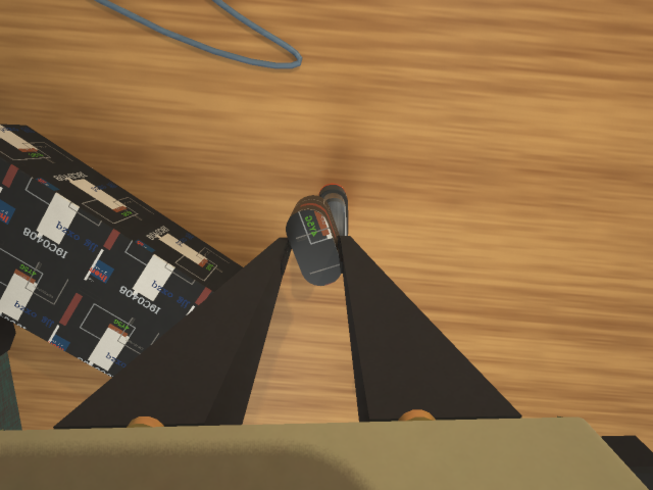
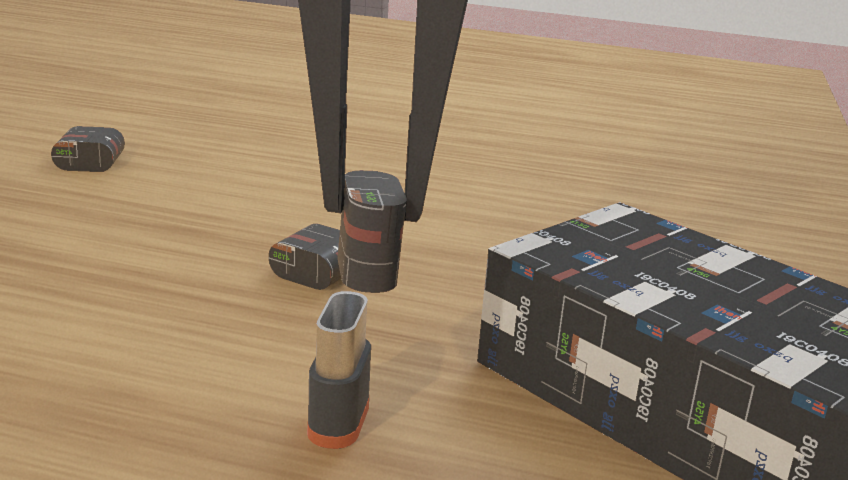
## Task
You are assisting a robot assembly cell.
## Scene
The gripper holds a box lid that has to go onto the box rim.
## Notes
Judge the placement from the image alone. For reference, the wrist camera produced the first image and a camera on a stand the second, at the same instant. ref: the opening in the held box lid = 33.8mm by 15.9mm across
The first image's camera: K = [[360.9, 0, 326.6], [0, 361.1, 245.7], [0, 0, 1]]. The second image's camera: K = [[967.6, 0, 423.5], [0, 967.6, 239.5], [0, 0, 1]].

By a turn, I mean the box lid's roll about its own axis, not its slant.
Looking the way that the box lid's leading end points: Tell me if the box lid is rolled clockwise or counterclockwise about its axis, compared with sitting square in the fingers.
Counterclockwise
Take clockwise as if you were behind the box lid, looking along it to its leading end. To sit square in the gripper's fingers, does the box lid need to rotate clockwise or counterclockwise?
Clockwise
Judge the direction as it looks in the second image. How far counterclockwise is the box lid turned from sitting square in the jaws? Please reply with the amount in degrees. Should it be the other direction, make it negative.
18
